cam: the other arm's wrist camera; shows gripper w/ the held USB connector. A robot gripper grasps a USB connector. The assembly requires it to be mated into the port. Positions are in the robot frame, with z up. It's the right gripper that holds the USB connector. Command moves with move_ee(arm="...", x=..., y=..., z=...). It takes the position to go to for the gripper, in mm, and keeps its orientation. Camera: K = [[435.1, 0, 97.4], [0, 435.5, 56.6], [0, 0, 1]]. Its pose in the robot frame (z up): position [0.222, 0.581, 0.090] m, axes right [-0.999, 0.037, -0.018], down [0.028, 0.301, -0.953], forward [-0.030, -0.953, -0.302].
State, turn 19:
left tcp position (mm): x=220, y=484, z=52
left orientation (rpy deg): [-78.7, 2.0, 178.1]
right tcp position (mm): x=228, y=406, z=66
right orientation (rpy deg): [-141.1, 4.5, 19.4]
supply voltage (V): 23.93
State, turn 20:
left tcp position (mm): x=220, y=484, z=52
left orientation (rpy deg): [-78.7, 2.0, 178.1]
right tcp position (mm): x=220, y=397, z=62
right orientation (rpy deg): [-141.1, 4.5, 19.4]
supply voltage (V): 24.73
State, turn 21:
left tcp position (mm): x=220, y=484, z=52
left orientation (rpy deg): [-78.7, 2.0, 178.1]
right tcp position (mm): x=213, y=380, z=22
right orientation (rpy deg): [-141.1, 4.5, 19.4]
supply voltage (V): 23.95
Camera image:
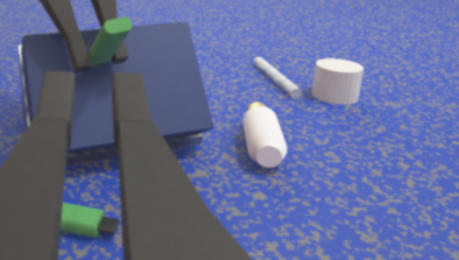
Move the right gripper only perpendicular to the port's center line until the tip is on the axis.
move_ee(arm="right", x=213, y=380, z=22)
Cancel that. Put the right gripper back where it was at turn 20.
move_ee(arm="right", x=220, y=397, z=62)
